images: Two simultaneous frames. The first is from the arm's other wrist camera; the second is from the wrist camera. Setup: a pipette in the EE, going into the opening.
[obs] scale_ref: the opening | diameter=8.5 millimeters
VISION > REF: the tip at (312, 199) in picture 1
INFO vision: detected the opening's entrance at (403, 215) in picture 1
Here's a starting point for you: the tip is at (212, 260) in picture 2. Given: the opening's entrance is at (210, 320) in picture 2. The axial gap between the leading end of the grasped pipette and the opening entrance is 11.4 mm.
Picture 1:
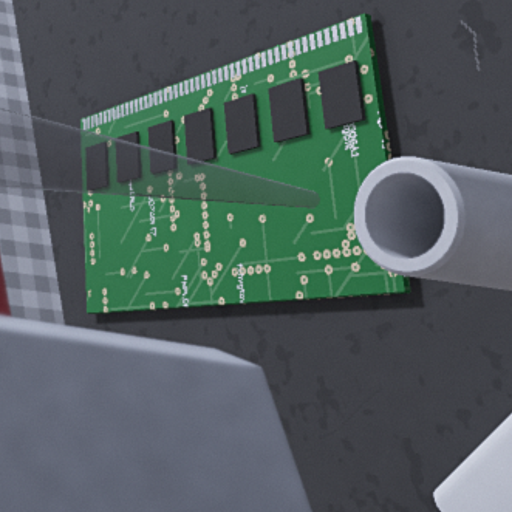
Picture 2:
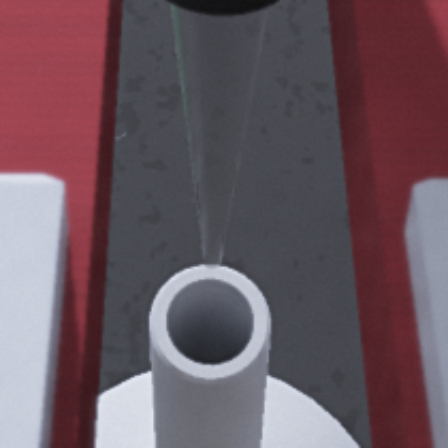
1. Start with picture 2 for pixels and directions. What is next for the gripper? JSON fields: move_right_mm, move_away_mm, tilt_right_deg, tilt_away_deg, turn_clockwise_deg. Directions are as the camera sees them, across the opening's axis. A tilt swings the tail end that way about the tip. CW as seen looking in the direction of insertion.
{"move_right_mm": -0.1, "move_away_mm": 0.0, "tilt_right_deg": 0, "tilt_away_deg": 0, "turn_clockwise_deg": 0}
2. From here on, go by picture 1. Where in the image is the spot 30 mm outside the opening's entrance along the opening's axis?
(148, 173)
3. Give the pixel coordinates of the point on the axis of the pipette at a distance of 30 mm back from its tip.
(40, 154)
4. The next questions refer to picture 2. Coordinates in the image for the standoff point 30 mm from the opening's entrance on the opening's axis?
(213, 144)
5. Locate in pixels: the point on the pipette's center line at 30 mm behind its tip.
(218, 59)
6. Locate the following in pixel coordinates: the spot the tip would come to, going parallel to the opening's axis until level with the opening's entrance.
(211, 320)
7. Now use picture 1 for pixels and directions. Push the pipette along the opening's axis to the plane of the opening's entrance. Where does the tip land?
(404, 214)
